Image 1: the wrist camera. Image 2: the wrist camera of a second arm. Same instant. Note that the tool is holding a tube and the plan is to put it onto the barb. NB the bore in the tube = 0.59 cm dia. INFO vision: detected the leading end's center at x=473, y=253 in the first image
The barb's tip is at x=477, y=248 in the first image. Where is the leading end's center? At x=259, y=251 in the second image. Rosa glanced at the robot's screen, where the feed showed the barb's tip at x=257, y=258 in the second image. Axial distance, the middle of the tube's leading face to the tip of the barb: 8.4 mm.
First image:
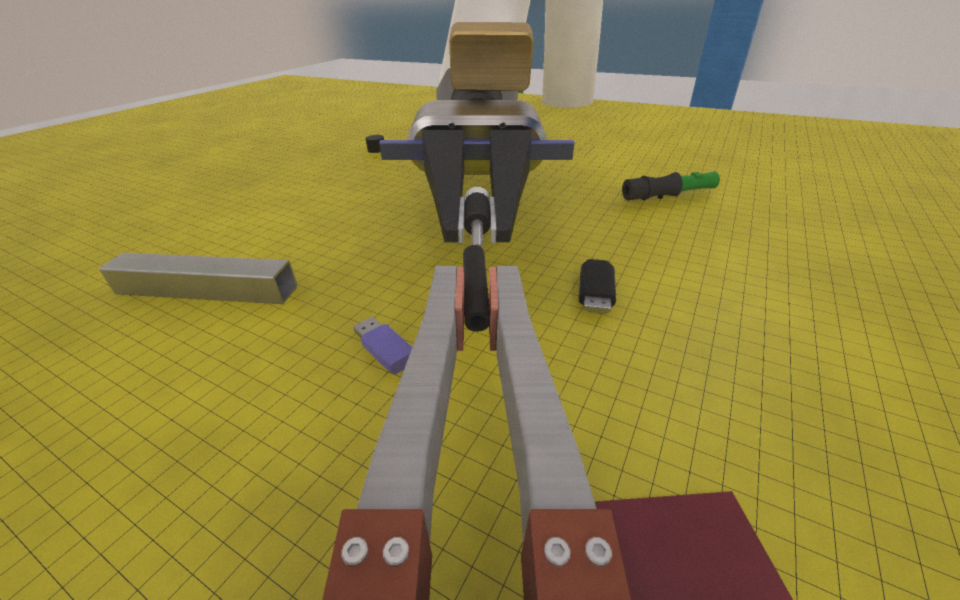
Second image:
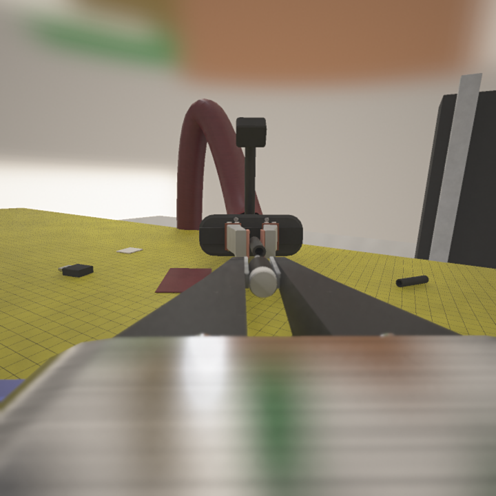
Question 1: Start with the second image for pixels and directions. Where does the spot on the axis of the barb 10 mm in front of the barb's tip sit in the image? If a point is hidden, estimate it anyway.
x=256, y=254
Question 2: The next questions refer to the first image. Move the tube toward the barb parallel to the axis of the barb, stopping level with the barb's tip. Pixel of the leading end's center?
x=473, y=243
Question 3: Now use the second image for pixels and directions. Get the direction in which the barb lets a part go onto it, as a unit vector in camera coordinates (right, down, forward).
[0.02, 0.20, -0.98]
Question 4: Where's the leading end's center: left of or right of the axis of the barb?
Right
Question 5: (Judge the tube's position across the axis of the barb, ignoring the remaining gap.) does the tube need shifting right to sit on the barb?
no
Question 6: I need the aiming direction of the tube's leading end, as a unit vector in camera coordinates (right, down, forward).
[0.05, 0.17, -0.98]
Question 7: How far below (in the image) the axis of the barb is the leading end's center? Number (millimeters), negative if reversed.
-2.4
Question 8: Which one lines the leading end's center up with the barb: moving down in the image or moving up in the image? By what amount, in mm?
Down, 2.4 mm
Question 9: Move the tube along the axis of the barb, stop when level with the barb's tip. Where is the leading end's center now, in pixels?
x=260, y=254
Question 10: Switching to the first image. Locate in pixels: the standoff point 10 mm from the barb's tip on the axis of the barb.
x=477, y=260
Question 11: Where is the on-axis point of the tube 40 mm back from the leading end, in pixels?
x=477, y=316
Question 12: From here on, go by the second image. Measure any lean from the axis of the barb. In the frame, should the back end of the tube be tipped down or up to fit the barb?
up
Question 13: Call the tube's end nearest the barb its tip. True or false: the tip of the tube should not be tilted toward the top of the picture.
True
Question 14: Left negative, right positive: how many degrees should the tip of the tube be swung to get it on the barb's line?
-2.1°
